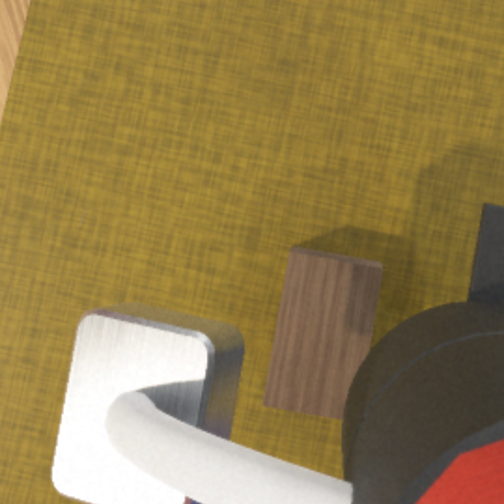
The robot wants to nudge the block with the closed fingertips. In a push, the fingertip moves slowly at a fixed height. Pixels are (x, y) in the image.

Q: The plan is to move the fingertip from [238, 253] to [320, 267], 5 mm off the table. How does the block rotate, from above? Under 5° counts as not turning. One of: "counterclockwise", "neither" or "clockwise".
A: clockwise
